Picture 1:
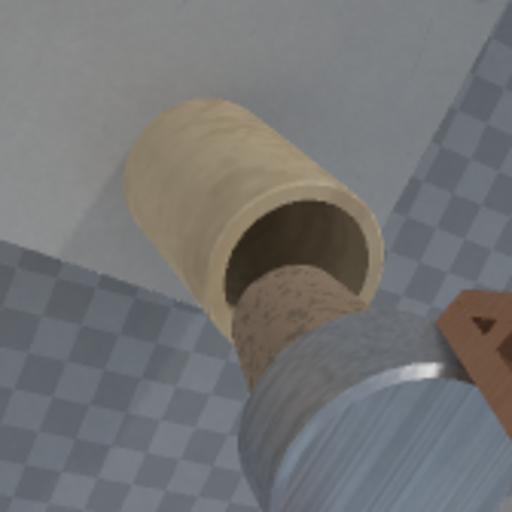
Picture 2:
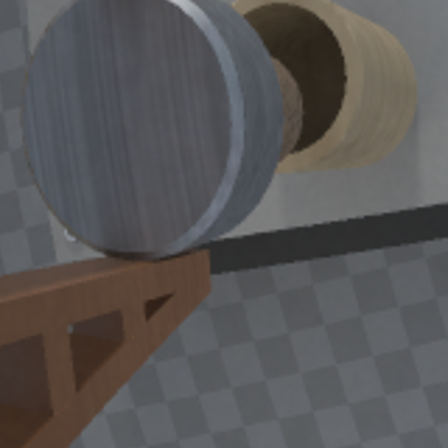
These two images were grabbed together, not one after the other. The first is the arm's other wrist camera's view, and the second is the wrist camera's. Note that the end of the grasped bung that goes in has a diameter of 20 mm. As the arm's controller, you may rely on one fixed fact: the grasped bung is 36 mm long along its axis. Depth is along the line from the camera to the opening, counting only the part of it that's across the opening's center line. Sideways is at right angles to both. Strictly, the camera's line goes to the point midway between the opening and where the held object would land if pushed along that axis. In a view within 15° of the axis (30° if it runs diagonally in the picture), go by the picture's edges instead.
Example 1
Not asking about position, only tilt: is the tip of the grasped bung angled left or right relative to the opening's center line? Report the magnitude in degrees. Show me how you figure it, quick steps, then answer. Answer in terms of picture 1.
Tip at [289, 319]
30 mm back along its center line: [380, 454]
If it were straight, that would be at [398, 446]
The difference has a component of 18.5 px left
At about 9.41 px/mm, that's 18.5 / 9.41 = 2.0 mm
Its tail end leans asin(2.0 / 30) = 4° that way, so its tip points right
Answer: 4 degrees right
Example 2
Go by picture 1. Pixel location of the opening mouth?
[298, 273]
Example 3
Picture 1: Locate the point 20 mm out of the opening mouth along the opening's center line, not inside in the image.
[365, 343]
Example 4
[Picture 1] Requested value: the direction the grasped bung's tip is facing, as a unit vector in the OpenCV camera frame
[-0.21, -0.58, 0.79]
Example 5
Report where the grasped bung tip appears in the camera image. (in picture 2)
[250, 111]
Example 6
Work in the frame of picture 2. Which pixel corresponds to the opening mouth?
[277, 78]
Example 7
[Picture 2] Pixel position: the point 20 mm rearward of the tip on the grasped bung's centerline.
[187, 116]
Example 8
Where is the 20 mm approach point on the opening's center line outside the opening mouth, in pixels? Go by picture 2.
[226, 68]
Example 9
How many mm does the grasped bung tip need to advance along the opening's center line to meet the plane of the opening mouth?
6.9 mm
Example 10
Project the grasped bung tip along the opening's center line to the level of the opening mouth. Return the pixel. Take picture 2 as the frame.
[267, 113]
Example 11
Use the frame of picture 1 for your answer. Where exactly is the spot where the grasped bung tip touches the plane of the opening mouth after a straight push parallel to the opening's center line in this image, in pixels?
[269, 296]
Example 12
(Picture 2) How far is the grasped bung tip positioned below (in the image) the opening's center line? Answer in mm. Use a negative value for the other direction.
4.8
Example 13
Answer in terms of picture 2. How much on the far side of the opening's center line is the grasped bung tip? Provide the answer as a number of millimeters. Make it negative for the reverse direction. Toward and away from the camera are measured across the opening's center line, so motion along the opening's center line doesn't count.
0.9
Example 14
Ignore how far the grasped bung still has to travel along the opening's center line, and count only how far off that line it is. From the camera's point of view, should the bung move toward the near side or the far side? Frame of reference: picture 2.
Toward the near side.
